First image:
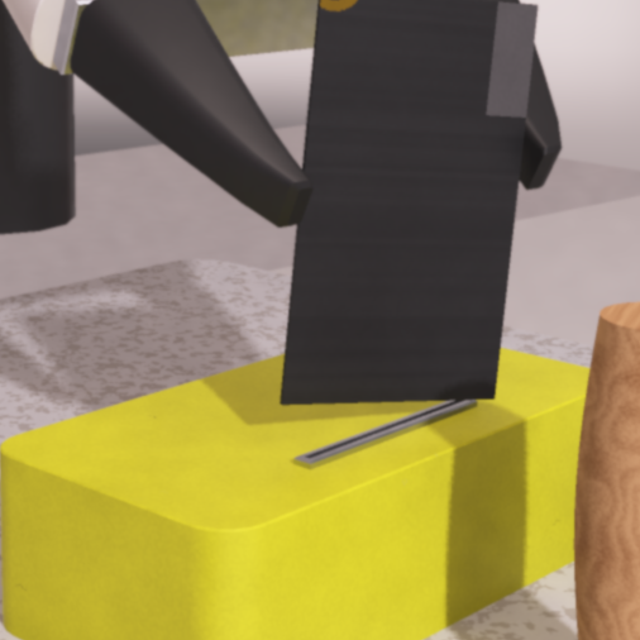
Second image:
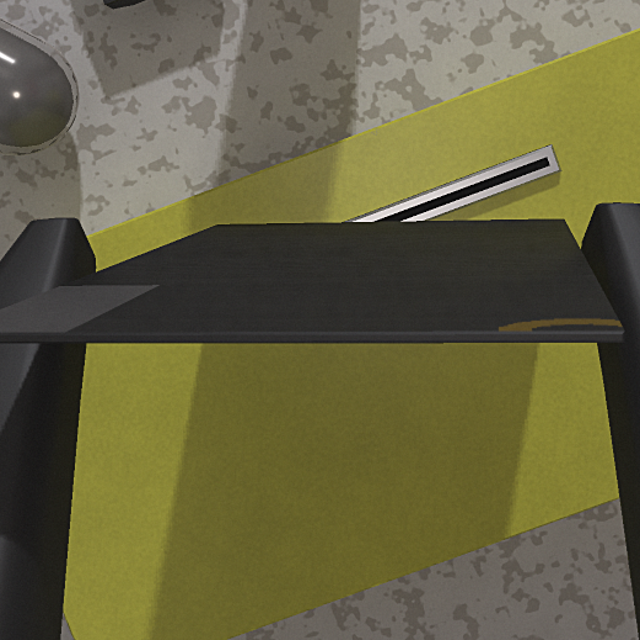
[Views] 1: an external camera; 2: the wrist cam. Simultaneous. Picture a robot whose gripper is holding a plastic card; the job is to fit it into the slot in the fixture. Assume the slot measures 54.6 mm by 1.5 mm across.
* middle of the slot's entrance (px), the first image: (389, 426)
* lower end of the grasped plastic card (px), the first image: (390, 401)
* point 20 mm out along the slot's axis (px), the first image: (392, 336)
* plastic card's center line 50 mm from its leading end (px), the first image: (414, 168)
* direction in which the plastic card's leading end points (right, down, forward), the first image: [-0.08, 0.99, 0.12]
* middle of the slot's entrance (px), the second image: (387, 221)
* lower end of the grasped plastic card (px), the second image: (387, 224)
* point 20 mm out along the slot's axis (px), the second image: (388, 229)
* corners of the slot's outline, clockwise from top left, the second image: (232, 274), (541, 158), (545, 167), (235, 282)
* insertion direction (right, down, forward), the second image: [0.02, -0.05, 1.00]
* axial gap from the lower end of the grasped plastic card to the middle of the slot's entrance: 5 mm
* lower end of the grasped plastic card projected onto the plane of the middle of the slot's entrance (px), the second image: (387, 222)
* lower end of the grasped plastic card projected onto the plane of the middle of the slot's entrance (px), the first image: (389, 426)
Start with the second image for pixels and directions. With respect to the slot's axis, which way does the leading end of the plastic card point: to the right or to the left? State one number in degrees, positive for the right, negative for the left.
7
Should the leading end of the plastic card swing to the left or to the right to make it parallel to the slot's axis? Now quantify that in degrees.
left, 7 degrees
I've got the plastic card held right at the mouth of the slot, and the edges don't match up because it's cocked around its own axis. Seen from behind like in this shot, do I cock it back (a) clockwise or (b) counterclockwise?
b
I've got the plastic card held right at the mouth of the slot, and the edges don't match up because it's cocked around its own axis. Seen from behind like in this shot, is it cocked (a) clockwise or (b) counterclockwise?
a
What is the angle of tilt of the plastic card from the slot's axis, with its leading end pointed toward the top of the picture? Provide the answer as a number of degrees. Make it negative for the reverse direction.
2
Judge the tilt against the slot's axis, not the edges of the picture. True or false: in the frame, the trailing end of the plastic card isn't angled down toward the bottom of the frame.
False
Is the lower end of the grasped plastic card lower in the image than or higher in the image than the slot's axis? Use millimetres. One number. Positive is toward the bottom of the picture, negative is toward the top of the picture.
0
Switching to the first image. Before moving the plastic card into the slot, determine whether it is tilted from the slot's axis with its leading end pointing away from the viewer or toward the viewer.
toward
